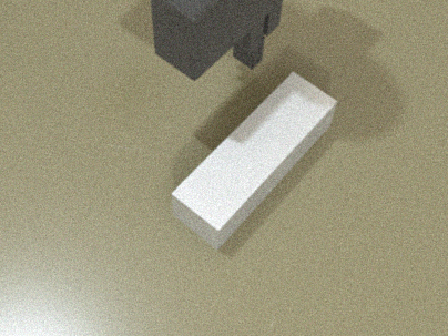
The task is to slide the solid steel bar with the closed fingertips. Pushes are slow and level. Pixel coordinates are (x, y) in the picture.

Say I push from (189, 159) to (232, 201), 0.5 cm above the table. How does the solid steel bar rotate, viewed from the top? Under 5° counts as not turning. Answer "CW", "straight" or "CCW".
CCW
